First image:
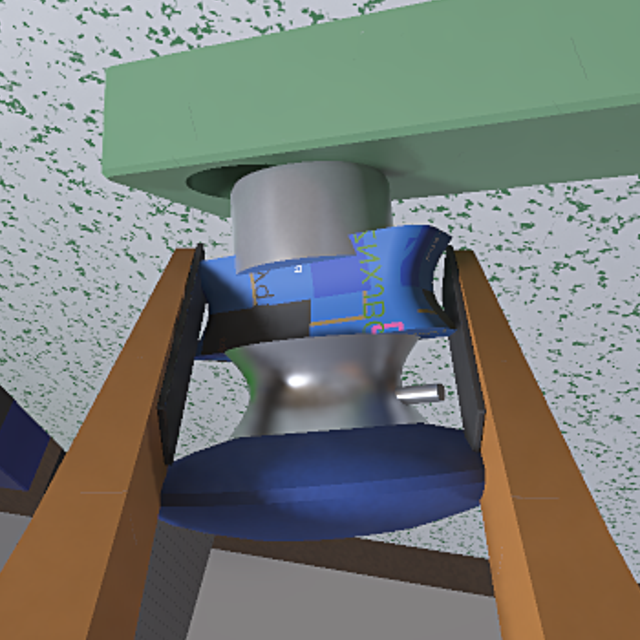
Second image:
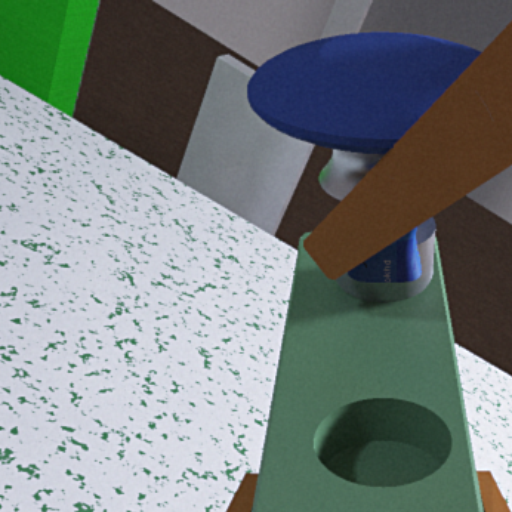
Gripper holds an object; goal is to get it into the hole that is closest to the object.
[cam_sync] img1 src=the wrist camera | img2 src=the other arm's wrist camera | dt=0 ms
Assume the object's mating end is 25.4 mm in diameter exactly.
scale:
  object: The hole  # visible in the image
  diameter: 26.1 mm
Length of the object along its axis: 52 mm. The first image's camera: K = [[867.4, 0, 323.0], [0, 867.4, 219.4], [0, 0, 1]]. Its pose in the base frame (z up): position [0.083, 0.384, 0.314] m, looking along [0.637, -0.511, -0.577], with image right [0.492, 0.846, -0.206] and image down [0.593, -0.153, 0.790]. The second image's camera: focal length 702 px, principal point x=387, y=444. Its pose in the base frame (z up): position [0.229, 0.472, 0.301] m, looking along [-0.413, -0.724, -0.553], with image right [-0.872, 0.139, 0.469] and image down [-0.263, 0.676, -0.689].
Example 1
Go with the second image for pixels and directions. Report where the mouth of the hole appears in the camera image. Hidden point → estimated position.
x=378, y=264

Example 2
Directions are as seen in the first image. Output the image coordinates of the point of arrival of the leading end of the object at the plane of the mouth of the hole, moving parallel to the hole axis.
x=309, y=177

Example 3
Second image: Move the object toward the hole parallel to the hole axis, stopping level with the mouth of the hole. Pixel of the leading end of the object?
x=382, y=279

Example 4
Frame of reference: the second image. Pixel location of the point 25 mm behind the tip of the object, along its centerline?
x=383, y=181

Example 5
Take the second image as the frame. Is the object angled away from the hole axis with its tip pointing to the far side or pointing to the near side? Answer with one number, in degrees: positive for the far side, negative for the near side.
5

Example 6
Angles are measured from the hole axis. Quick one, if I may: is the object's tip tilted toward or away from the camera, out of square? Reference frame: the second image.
Away

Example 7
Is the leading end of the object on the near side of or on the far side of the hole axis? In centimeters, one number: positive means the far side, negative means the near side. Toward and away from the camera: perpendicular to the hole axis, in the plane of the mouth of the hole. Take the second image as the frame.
-0.87

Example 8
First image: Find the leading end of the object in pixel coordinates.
x=309, y=184

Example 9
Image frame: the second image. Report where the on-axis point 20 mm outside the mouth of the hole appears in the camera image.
x=378, y=190

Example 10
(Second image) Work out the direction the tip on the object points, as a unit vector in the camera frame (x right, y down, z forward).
[-0.01, 0.71, 0.71]

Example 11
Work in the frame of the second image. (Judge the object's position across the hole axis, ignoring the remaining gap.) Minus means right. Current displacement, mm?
-1.1 mm

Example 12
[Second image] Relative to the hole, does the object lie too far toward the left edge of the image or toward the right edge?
It lies too far toward the right edge.

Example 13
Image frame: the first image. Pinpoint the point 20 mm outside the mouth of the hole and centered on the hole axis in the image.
x=264, y=305

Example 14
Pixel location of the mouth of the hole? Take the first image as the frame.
x=265, y=184

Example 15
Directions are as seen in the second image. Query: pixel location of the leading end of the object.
x=382, y=275

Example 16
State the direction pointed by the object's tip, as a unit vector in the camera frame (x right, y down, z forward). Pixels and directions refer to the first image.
[-0.08, -0.97, 0.23]

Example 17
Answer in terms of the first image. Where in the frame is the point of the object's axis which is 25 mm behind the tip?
x=321, y=340
